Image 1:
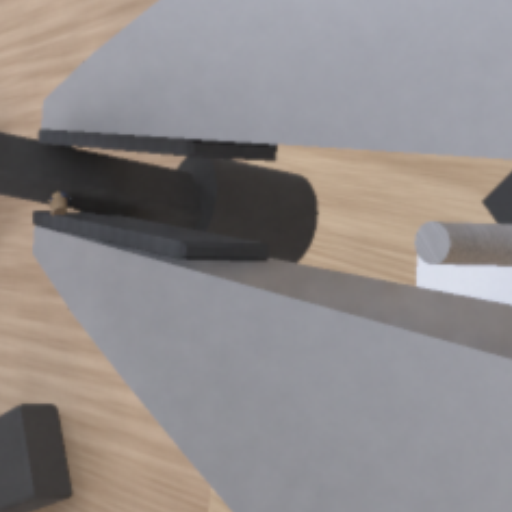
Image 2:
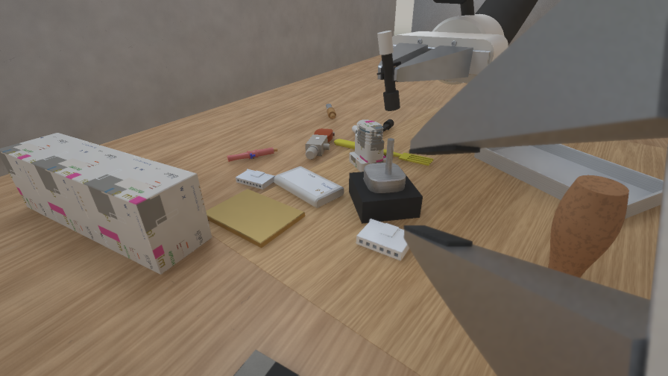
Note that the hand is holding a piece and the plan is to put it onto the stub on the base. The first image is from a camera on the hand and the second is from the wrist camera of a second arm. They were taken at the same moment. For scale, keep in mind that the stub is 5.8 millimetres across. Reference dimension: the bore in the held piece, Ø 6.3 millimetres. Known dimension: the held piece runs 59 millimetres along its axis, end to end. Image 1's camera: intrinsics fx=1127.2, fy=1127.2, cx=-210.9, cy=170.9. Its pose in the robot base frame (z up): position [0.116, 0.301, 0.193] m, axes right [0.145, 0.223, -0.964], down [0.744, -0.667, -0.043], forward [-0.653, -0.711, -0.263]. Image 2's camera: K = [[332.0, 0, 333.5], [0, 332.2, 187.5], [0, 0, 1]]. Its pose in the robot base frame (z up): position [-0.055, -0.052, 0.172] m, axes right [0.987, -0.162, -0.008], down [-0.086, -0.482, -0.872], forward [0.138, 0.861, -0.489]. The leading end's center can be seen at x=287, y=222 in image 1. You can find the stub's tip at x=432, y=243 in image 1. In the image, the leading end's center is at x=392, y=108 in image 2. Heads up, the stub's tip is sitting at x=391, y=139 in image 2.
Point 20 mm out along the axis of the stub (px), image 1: x=307, y=239
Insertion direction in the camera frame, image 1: [0.96, 0.04, 0.26]
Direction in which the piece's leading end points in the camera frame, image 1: [0.97, 0.19, 0.16]
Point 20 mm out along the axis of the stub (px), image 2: x=392, y=116
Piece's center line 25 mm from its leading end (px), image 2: x=389, y=77
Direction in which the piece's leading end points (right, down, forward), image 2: [0.19, 0.85, 0.48]
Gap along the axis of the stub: 25.6 mm
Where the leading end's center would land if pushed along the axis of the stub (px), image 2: x=390, y=137
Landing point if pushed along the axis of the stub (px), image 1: x=451, y=228
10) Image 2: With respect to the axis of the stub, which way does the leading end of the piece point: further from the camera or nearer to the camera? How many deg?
Further, 2 deg
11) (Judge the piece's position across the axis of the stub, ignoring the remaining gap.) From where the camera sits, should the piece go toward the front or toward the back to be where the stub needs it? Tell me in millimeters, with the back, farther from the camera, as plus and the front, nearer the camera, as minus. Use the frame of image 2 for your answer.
-3.6 mm
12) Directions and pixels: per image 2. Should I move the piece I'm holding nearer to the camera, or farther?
I should move it nearer.
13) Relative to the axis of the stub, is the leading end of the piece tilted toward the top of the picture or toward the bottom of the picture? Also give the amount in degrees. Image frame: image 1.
Down, 9 deg
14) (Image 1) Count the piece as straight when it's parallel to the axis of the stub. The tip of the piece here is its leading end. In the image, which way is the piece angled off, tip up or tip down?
Tip down
